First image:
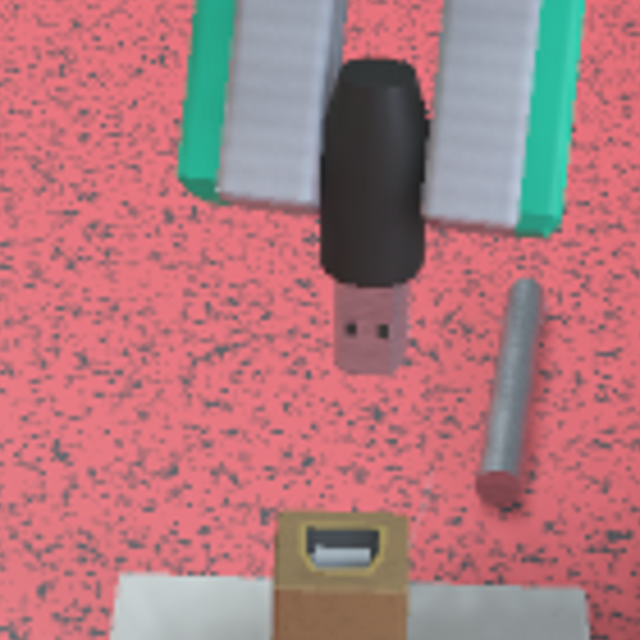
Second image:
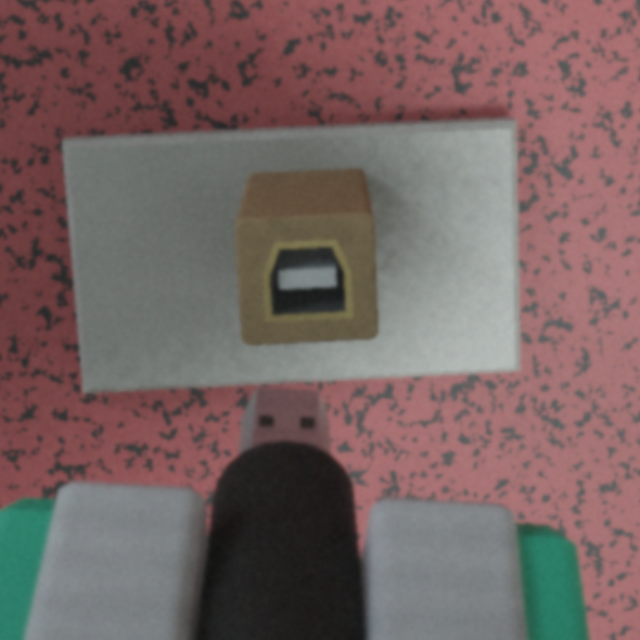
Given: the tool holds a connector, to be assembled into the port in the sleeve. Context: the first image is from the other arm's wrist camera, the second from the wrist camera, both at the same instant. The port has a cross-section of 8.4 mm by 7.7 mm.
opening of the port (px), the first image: [342, 548]
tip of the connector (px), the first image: [368, 360]
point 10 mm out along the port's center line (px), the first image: [345, 478]
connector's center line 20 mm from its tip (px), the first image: [373, 197]
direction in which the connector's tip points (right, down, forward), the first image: [-0.05, 0.87, 0.49]
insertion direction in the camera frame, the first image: [-0.07, 0.82, 0.57]
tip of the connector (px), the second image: [285, 423]
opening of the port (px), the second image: [307, 280]
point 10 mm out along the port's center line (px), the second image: [306, 313]
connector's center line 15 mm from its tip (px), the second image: [283, 529]
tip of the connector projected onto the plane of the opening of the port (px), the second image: [290, 330]
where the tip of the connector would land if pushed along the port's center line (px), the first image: [361, 518]
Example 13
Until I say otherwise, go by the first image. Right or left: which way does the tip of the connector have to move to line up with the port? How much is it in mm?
2.1 mm left
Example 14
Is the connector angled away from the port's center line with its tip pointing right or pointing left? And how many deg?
1 deg right
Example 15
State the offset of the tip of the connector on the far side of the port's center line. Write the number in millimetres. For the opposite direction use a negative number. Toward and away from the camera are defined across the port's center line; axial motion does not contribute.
5.8
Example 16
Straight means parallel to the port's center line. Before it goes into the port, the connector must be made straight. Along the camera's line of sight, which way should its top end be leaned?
Toward the camera
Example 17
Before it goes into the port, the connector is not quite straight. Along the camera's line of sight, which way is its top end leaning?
Away from the camera
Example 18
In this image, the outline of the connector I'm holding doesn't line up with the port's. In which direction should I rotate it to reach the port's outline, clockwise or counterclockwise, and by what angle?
Counterclockwise, 6°.
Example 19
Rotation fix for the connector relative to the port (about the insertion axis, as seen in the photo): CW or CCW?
CCW
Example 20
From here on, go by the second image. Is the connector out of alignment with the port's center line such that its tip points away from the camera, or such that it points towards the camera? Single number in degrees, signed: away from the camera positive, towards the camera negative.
-5
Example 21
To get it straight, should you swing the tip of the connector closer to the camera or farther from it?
farther
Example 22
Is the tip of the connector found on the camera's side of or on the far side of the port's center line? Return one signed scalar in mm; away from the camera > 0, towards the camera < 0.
5.9
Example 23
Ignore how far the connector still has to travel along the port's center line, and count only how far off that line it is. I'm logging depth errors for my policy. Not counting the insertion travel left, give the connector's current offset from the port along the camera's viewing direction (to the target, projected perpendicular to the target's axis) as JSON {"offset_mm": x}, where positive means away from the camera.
{"offset_mm": 5.9}
